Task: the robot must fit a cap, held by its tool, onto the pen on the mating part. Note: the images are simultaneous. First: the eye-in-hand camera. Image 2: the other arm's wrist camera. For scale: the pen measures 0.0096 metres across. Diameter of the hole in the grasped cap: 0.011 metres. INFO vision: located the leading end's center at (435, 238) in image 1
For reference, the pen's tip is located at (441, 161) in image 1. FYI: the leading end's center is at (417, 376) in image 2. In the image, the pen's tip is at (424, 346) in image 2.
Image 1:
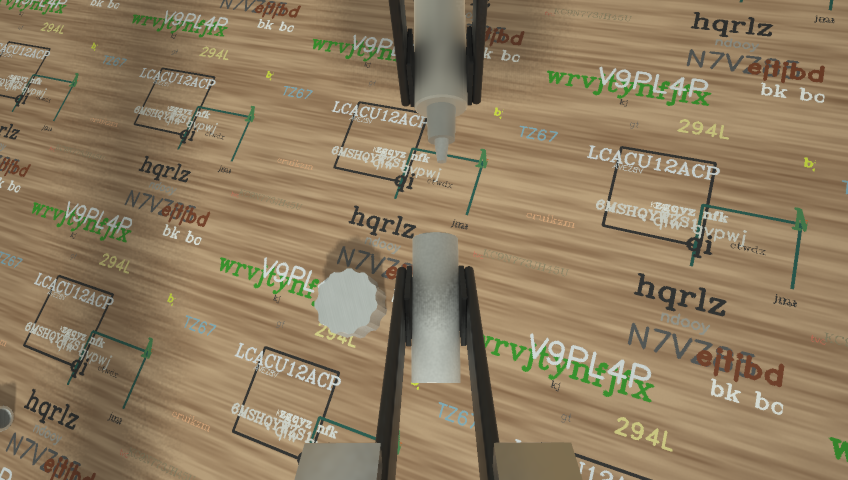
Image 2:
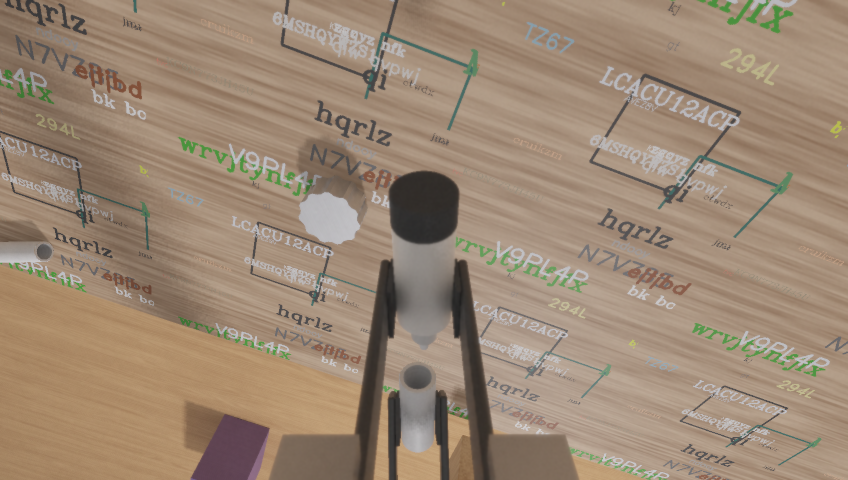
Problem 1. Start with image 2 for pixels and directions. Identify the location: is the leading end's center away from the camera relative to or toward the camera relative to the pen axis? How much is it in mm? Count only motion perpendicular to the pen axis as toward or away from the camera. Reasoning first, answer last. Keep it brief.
Image 2: leading end at (417, 376), pen at (424, 346)
Image 1: leading end at (435, 238), pen at (441, 161)
Let g be the gap along the axis, d the offset away from image 2's camera, and s the offset to the right in image 2
s ≈ -2.4 mm
In image 2 it looks 11.3 mm out along the axis: 0.55 g - 0.83 d - 0.01 s = 11.3
In image 1 it looks 23.7 mm out along the axis: 0.94 g + 0.34 d = 23.7
Solving: g = 24.3 mm, d = 2.5 mm
=> Away, 2.5 mm

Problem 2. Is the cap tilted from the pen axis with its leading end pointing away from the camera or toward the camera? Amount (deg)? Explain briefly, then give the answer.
Leading end at (417, 376)
30 mm back along its center line: (417, 419)
If it were straight, that would be at (418, 413)
The difference has a component of 6.0 px toward the camera
At about 2.26 px/mm, that's 6.0 / 2.26 = 2.7 mm
Its back end leans asin(2.7 / 30) = 5° that way, so its leading end points away from the camera
=> Away, 5°
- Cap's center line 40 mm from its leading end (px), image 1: (435, 369)
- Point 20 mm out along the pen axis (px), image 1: (442, 223)
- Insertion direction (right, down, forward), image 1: [-0.01, -0.98, 0.20]
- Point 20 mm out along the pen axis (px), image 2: (424, 376)
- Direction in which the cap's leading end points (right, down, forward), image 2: [0.00, -0.77, -0.64]
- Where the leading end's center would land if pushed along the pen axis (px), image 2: (416, 340)
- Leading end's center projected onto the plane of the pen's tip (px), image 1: (434, 164)
